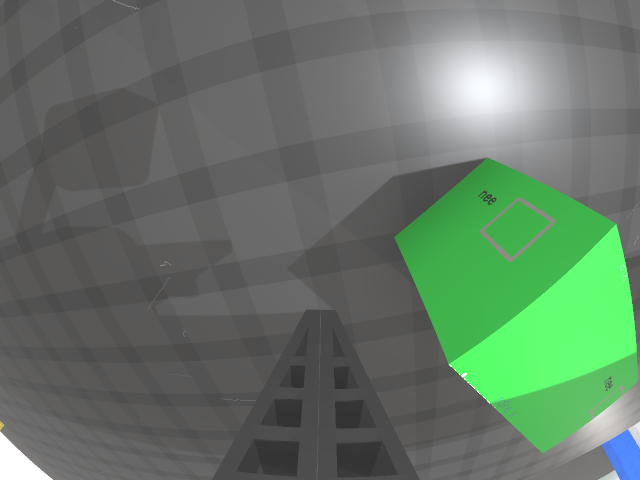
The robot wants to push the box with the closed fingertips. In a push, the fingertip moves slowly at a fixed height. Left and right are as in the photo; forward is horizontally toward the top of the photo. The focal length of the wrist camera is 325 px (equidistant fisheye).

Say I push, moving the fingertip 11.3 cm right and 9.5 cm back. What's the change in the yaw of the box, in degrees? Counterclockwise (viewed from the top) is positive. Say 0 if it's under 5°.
0
